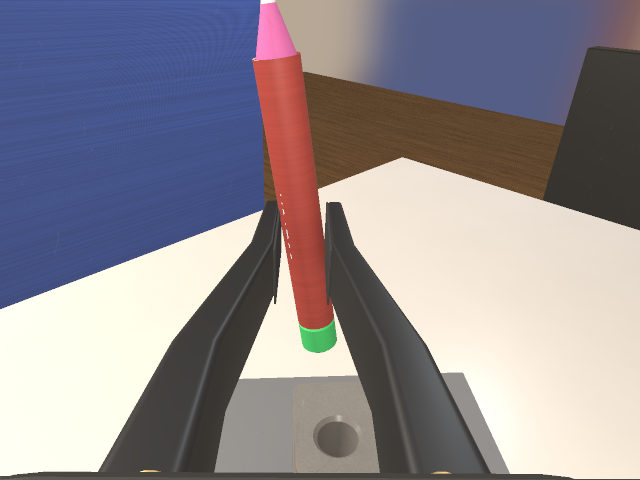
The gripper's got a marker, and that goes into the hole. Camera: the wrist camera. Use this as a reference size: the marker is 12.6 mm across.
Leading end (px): [319, 342]
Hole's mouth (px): [338, 435]
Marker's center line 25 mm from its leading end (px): [311, 285]
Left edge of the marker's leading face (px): [305, 343]
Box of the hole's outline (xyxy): [317, 418, 359, 454]
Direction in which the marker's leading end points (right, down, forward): [0.12, 0.87, 0.48]
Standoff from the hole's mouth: 25.0 mm
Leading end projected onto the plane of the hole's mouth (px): [317, 392]
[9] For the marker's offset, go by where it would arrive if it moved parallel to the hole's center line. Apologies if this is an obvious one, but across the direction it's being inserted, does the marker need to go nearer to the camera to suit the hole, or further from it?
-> nearer
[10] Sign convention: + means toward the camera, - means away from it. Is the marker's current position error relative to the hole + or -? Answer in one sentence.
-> The error is -.
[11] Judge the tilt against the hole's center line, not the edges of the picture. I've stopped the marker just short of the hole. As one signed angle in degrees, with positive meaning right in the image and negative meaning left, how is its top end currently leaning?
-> -9°
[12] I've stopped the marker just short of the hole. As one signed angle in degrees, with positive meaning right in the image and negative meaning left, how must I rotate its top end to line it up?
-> 9°
